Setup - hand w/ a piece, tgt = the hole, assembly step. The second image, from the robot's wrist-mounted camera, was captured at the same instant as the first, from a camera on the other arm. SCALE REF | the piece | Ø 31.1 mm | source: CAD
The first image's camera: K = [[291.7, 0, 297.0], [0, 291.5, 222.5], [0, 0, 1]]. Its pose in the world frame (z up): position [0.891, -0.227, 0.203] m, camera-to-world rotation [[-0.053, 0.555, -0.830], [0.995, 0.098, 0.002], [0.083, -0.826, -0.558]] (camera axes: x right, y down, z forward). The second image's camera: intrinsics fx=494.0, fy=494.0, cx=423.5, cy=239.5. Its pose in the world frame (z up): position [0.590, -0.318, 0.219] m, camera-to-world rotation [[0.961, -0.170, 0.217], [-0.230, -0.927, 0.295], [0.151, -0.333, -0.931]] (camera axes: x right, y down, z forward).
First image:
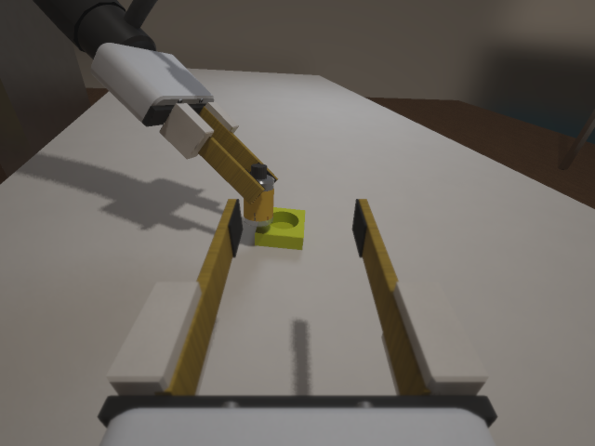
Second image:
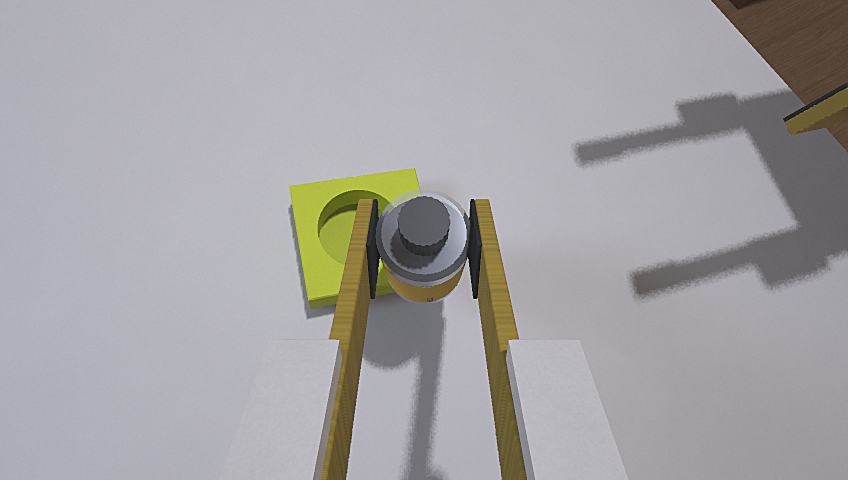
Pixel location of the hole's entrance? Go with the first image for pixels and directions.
(283, 219)

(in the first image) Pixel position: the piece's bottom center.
(258, 221)

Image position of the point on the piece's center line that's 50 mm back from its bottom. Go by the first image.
(259, 176)

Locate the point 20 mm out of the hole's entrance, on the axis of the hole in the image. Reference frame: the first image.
(284, 204)

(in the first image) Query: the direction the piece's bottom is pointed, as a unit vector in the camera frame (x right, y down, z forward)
[-0.07, 0.91, 0.42]

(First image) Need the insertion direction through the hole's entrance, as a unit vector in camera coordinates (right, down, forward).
[-0.08, 0.83, 0.56]

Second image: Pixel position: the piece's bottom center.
(423, 267)

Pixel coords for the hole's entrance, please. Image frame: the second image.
(360, 227)

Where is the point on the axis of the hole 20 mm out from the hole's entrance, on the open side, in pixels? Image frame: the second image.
(361, 209)

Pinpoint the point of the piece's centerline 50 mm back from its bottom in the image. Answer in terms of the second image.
(423, 231)

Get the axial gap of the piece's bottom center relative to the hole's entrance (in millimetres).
8.9 mm

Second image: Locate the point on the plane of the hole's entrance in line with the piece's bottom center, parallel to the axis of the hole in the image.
(420, 273)

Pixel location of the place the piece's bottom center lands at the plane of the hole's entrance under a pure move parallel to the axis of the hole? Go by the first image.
(258, 228)

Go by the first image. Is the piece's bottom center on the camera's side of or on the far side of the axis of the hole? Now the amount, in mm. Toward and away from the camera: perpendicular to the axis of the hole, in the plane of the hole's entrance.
camera's side, 18.7 mm

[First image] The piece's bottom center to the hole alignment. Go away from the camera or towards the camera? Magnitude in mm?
away, 18.7 mm

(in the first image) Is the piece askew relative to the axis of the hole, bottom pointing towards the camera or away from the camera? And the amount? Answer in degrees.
towards, 9.3 degrees

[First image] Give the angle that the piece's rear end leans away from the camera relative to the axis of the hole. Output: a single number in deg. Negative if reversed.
9.3

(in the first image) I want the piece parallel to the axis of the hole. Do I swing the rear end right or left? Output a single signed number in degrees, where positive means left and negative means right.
-0.2
